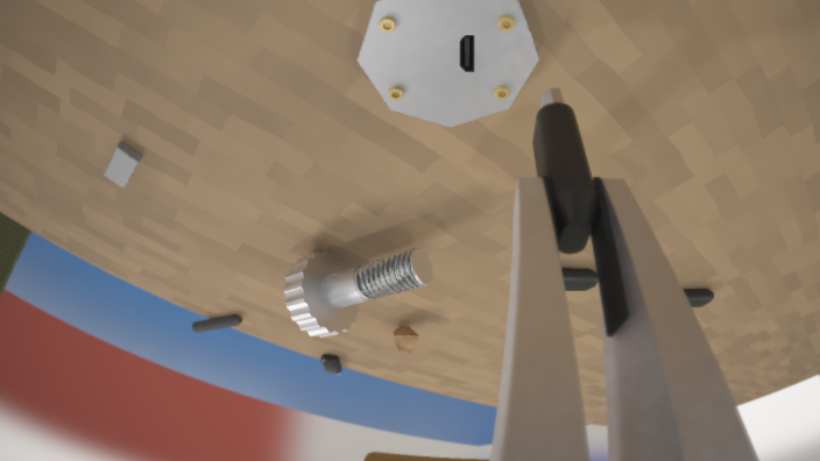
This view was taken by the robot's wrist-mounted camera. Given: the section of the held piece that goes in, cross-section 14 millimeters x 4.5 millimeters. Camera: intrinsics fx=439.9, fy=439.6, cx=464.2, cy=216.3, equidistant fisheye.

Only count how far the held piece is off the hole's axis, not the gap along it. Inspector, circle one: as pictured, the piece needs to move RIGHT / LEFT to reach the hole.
Left
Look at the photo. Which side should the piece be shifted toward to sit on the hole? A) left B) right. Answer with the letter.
A
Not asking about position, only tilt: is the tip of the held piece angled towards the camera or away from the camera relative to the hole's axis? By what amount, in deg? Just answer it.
0 deg
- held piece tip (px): [548, 108]
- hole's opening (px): [467, 53]
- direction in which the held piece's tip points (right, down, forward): [0.00, -0.78, 0.62]
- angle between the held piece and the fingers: 3 deg
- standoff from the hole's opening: 32 mm
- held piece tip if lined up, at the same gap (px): [467, 112]
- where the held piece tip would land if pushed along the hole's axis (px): [534, 50]
